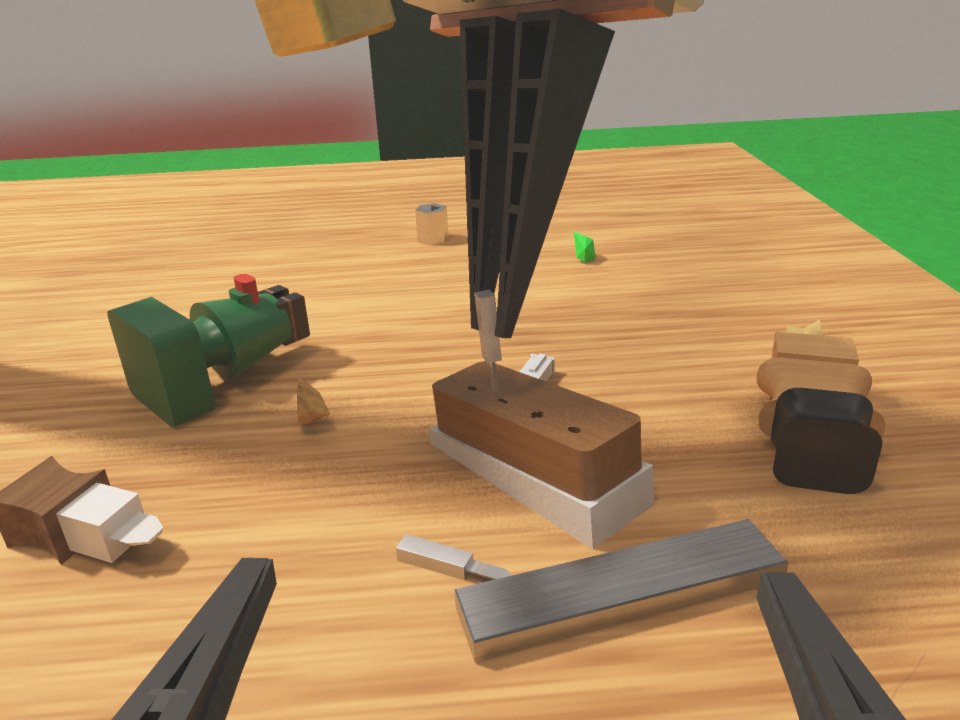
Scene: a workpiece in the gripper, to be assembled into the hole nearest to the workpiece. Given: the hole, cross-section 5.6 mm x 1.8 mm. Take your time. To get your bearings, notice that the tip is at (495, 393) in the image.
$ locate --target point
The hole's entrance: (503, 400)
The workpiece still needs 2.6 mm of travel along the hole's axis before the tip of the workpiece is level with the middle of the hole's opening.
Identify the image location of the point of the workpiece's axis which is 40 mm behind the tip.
(484, 294)

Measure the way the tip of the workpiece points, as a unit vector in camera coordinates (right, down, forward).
[0.11, 0.91, 0.41]

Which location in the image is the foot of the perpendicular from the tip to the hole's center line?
(502, 394)

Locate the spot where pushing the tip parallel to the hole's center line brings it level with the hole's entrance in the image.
(496, 399)

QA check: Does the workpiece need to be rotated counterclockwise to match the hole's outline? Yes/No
Yes

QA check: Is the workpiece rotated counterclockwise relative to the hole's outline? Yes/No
No

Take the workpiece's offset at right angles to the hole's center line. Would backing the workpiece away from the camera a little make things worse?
Yes
